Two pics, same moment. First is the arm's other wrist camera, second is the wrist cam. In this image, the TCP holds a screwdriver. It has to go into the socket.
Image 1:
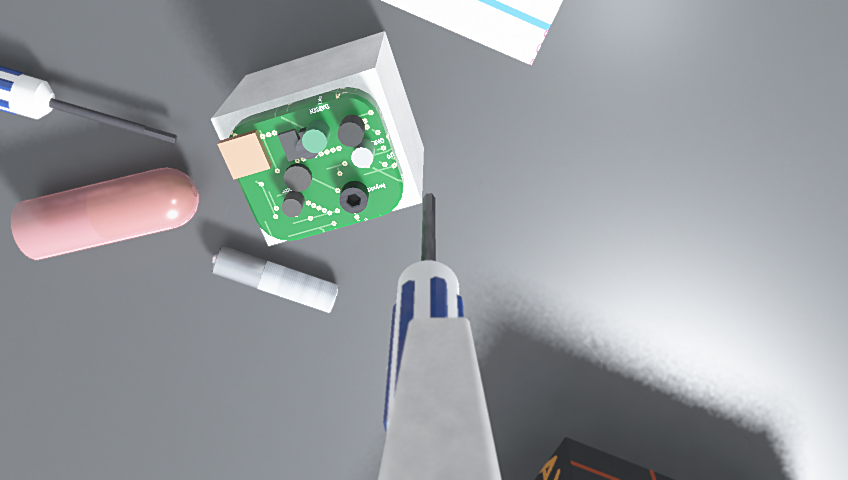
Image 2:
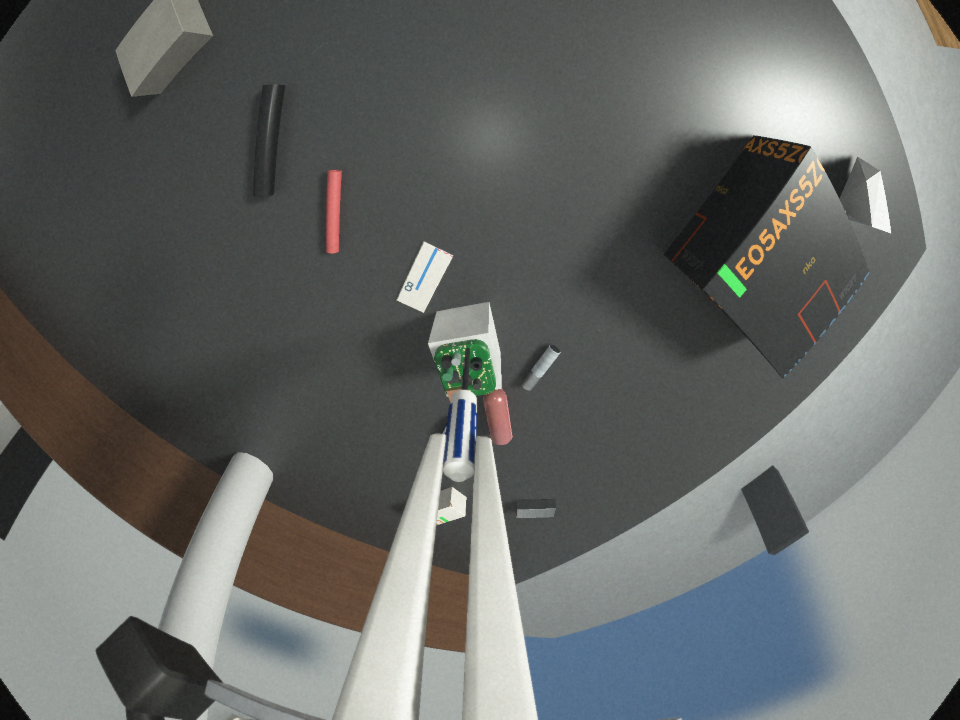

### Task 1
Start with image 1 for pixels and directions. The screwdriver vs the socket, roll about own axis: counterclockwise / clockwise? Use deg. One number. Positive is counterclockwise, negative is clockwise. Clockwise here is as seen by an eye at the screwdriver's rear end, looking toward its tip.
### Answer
-15
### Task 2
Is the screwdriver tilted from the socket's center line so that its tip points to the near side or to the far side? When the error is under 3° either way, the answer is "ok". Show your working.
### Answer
Tip at [429, 197]
50 mm back along its center line: [428, 305]
If it were straight, that would be at [427, 302]
The difference has a component of 2.5 px to the far side
At about 4.4 px/mm, that's 2.5 / 4.4 = 0.6 mm
Its rear end leans asin(0.6 / 50) = 1° that way, so its tip points to the near side
Final answer: ok
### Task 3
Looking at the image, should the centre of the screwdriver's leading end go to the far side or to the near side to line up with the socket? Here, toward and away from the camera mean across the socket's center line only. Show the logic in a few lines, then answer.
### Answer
Image 1: tip at [429, 197], socket at [353, 200]
Image 2: tip at [467, 349], socket at [476, 366]
Let g be the gap along the axis, d the offset away from image 1's camera, and s the offset to the right in image 1
s ≈ 19.4 mm
In image 1 it looks -5.0 mm out along the axis: 0.42 g + 0.9 d - 0.1 s = -5.0
In image 2 it looks -9.4 mm out along the axis: 0.6 g + 0.14 d - 0.79 s = -9.4
Solving: g = 12.0 mm, d = -9.0 mm
Final answer: far side
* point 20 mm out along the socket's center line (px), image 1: [345, 234]
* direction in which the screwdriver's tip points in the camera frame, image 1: [0.01, -0.47, 0.88]
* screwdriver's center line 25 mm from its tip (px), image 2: [465, 376]
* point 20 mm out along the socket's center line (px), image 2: [475, 386]
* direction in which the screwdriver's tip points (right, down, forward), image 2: [0.02, -0.58, 0.81]
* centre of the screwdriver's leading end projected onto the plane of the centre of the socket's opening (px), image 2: [468, 338]
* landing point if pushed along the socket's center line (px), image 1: [429, 179]
